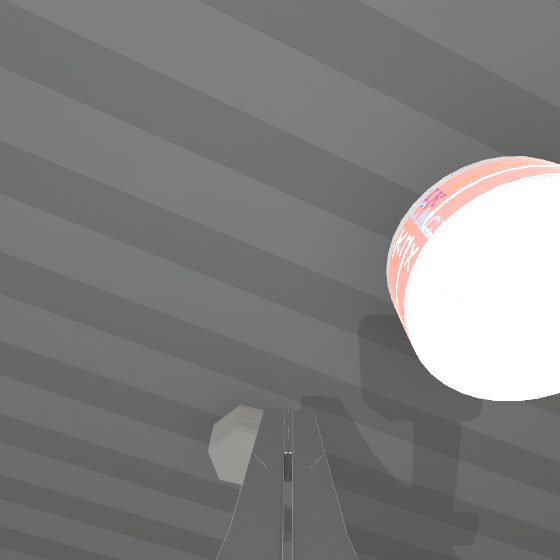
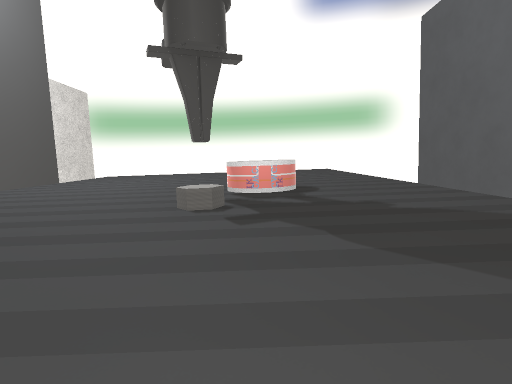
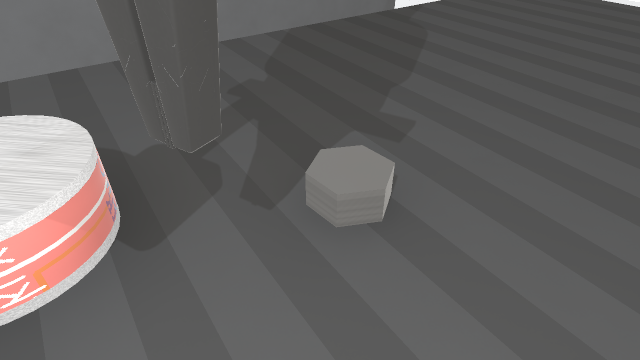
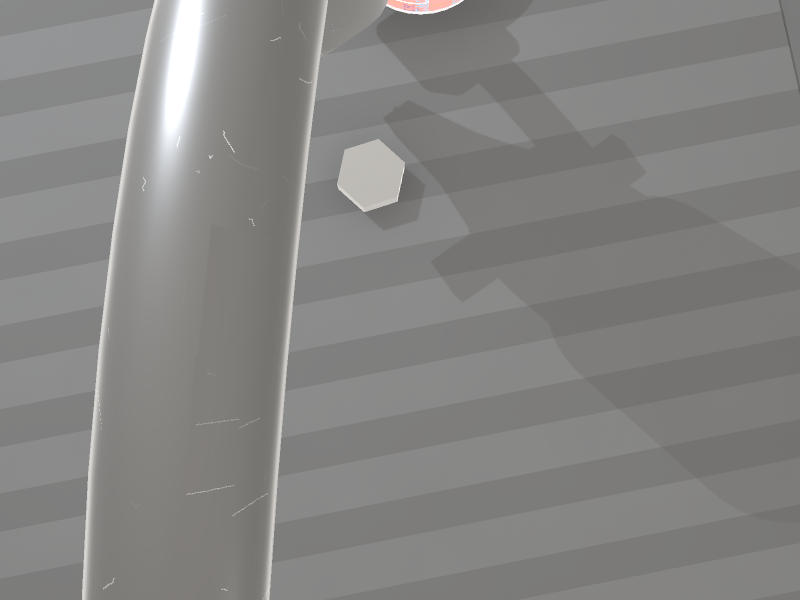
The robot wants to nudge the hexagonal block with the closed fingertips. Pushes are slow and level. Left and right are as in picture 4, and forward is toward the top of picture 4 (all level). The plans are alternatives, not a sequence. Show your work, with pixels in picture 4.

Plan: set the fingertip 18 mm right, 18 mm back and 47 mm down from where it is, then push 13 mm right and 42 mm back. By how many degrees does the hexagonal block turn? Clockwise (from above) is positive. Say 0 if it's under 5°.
Center of mass: (371, 175)
Path: (366, 95) to (390, 168)
Looking along the push, its line passes 11 mm left of the center of mass.
Pushing on the left turns it clockwise.
Answer: 29

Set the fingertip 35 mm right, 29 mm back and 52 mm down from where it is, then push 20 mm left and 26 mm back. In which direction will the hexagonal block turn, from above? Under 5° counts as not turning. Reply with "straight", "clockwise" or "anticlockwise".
Center of mass: (371, 175)
Path: (396, 116) to (361, 162)
Looking along the push, its line passes 10 mm right of the center of mass.
Pushing on the right turns it counterclockwise.
Answer: anticlockwise

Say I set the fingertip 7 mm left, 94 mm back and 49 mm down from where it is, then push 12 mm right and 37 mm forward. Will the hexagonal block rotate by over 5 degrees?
Center of mass: (371, 175)
Path: (321, 230) to (343, 165)
Looking along the push, its line passes 17 mm left of the center of mass.
Pushing on the left turns it clockwise.
Answer: Yes
